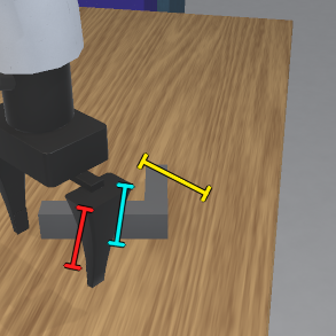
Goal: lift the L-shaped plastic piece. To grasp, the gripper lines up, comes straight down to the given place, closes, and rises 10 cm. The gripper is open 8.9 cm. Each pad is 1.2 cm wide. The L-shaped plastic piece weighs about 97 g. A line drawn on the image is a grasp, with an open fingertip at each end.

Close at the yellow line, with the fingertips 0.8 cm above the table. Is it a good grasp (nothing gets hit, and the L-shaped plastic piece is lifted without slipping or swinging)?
No.
